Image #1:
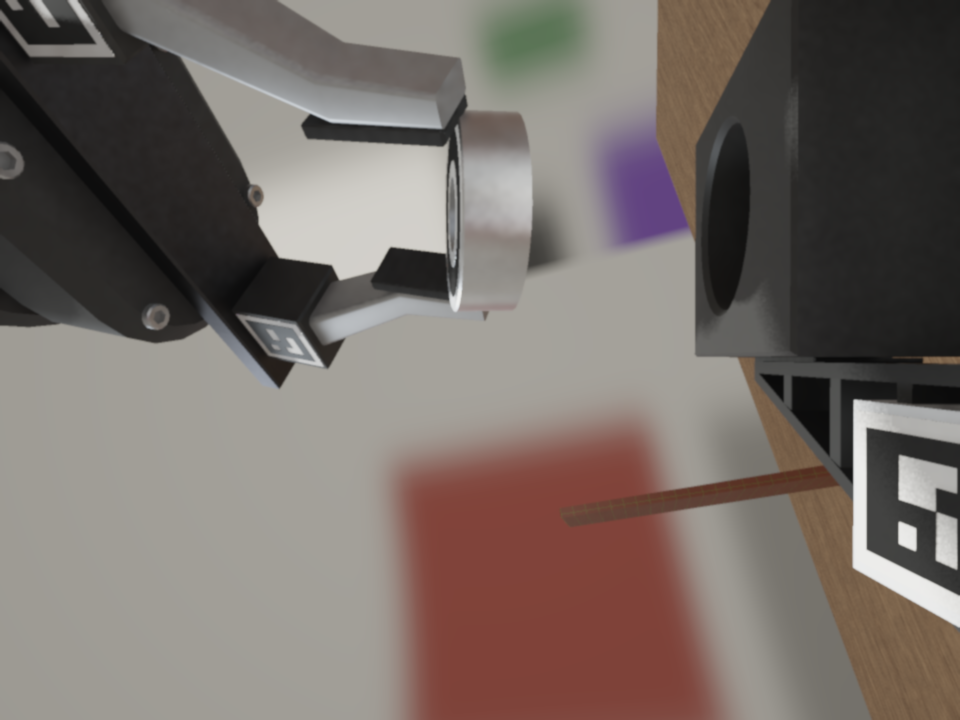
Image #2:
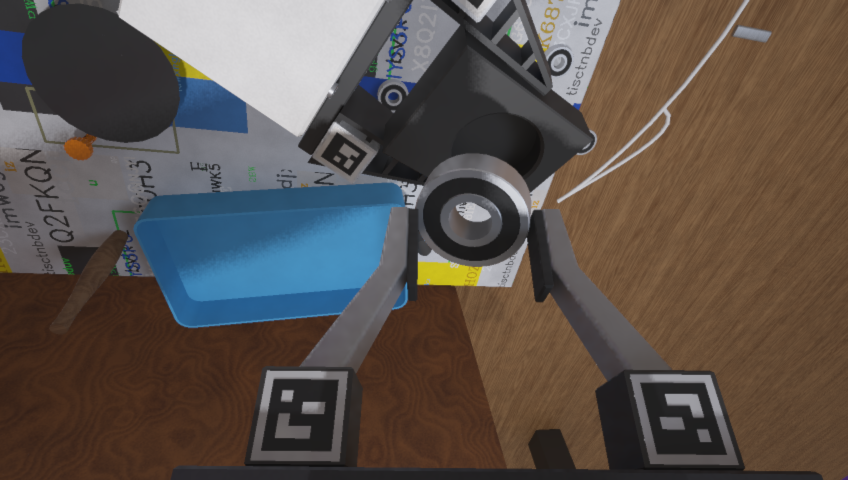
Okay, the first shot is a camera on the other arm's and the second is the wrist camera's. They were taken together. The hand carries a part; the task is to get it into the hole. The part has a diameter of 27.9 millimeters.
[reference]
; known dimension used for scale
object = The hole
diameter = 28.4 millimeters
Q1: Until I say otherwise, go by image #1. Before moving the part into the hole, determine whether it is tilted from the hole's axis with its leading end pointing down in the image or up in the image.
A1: down

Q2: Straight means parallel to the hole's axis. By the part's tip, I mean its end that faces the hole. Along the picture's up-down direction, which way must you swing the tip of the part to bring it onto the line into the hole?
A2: Upward

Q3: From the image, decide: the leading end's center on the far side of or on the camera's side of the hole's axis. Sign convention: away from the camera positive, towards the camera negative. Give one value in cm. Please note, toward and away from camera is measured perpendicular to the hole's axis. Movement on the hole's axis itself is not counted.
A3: -1.27

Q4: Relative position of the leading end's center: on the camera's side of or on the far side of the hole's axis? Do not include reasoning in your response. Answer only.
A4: camera's side

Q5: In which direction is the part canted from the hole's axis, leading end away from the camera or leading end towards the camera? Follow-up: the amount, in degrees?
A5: away, 19°
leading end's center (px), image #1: (510, 215)
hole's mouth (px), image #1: (721, 220)
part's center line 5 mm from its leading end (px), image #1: (476, 215)
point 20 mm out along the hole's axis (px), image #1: (591, 225)
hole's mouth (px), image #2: (495, 154)
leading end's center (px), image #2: (475, 204)
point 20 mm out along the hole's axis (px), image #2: (503, 197)
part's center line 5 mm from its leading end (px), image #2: (472, 214)
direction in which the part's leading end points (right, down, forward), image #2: [0.24, -0.56, 0.79]
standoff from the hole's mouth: 3.18 cm
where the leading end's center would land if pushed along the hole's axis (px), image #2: (467, 132)
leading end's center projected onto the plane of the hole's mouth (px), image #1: (745, 204)

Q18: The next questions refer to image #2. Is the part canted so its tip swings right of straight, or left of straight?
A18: Right
